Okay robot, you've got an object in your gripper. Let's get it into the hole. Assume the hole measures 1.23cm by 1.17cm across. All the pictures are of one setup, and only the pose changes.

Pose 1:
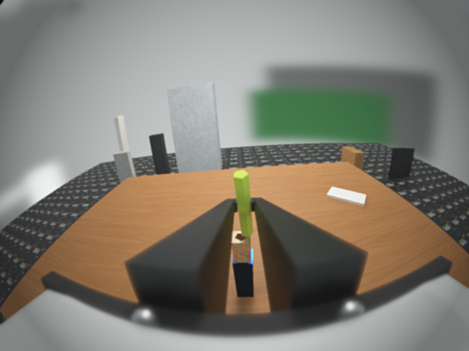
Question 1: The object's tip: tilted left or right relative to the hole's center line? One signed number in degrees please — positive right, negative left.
+2
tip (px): [247, 232]

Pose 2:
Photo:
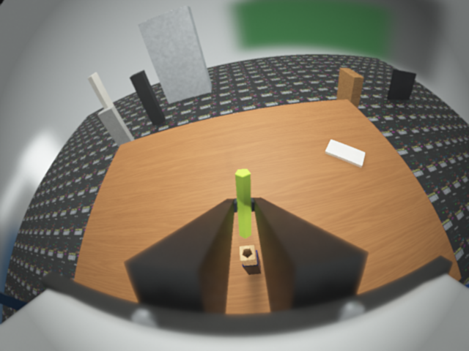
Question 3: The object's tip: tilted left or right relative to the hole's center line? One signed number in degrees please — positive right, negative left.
-12
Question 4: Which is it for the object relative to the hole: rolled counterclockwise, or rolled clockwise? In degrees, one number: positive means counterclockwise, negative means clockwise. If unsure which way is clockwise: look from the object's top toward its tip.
0
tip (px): [245, 234]

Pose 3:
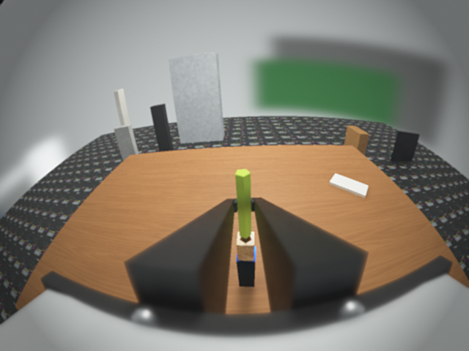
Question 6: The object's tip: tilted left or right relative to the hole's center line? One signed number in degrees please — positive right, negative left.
0
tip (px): [245, 234]

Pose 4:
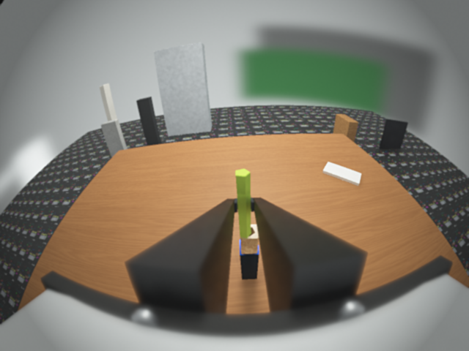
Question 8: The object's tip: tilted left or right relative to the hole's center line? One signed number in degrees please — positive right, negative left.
0
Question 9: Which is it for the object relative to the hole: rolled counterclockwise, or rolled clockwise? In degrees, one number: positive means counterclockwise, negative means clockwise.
+18
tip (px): [244, 234]

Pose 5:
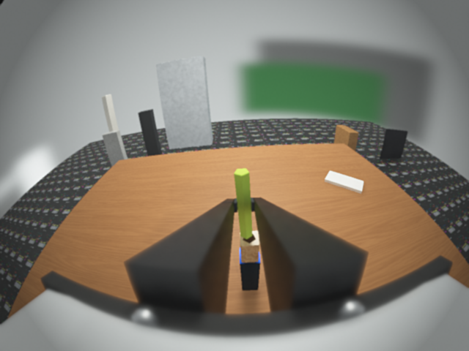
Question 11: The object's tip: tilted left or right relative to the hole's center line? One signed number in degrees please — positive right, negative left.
+2
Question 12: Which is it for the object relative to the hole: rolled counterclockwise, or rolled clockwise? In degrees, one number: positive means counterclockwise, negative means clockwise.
0
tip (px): [246, 234]

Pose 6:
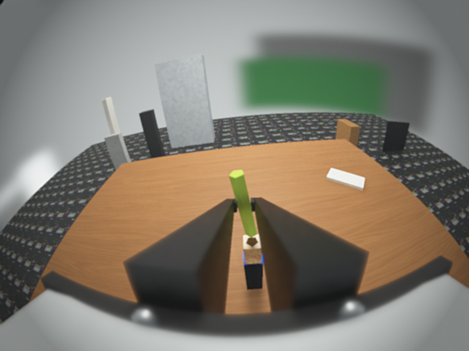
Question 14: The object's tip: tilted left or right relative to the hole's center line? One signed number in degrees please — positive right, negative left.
+7
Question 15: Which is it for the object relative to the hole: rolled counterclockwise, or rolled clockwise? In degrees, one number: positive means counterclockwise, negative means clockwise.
-10
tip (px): [251, 233]

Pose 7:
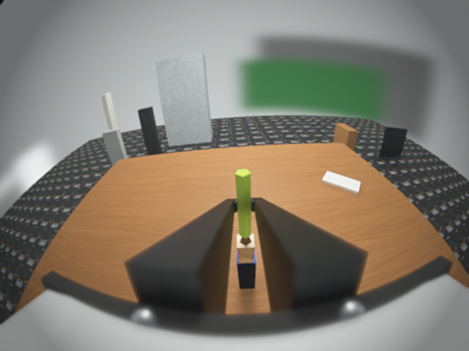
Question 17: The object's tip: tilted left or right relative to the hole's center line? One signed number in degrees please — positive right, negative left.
0
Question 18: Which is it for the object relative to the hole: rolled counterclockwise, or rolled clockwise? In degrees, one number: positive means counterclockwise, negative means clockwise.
0
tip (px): [245, 234]

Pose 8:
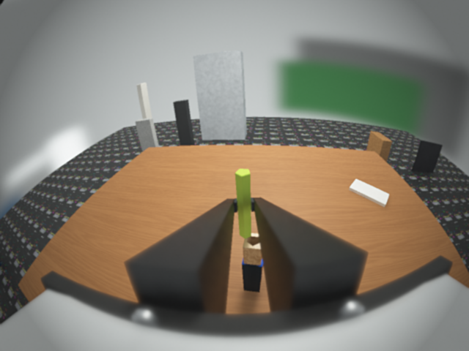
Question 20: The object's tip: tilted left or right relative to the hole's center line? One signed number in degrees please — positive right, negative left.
0
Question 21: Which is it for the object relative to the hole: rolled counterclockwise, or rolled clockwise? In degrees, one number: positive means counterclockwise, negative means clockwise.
+1
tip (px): [245, 234]
